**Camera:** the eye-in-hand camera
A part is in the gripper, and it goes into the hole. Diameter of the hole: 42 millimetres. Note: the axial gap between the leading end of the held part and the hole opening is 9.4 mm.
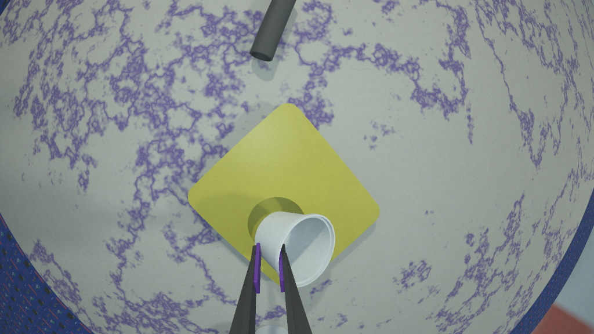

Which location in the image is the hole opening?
[276, 225]

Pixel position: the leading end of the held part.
[276, 236]

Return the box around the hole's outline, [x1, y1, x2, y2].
[247, 197, 305, 250]

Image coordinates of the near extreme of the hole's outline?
[271, 197]

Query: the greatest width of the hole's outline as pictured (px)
58 px

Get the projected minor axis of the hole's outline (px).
53 px

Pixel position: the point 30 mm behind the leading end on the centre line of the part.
[306, 250]

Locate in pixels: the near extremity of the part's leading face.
[272, 212]

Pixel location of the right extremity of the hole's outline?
[305, 218]

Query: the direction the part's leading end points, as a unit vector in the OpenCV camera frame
[-0.66, -0.09, 0.75]

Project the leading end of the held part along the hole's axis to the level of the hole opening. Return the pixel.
[275, 230]

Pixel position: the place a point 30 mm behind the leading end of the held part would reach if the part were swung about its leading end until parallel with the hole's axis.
[281, 256]

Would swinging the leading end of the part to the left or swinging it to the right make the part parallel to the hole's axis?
Right

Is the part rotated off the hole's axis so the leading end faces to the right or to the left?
Left

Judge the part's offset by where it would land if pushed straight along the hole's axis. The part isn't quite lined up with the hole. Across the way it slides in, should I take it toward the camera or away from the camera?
toward

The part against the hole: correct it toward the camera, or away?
toward the camera
